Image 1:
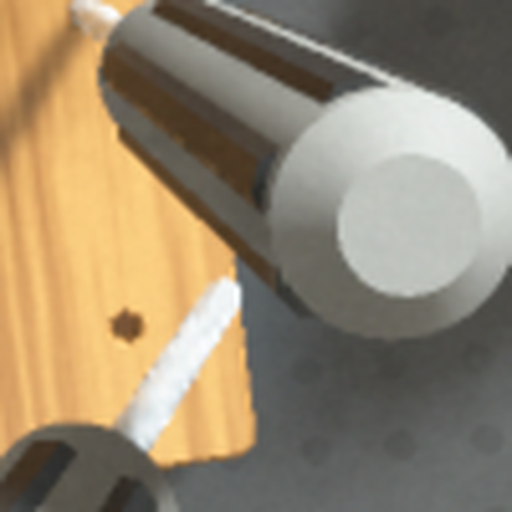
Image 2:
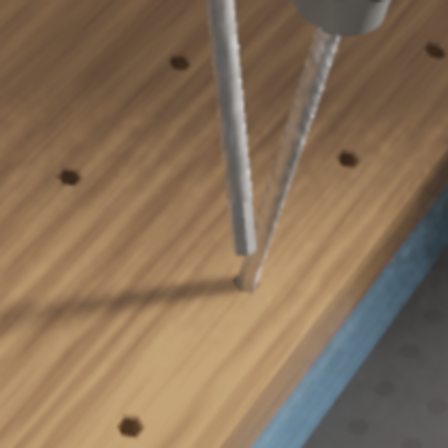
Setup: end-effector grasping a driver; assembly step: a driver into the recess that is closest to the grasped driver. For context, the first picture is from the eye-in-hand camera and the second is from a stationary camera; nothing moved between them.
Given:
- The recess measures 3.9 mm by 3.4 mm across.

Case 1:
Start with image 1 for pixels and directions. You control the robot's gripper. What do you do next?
Tilt the driver's rear end 18° right and 2° up in the image, pivoting on its leading end. Roll it 9° counterclockwise, as seen from its rear end. Shift the driver 4 mm left and 11 mm down in the image. Then guide it straight in.
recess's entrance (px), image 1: [126, 329]
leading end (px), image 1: [224, 294]
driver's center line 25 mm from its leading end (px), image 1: [182, 359]
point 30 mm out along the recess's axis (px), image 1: [168, 391]
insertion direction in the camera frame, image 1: [0.00, -0.13, 0.99]
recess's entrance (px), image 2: [129, 426]
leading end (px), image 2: [244, 250]
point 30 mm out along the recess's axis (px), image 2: [163, 306]
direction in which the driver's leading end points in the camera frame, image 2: [0.06, 0.79, 0.60]
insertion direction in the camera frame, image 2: [-0.21, 0.67, 0.71]
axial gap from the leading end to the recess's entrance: 37 mm
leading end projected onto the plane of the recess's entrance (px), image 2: [196, 400]
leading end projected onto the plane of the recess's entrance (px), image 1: [164, 229]

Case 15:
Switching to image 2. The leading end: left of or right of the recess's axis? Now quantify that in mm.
9 mm right
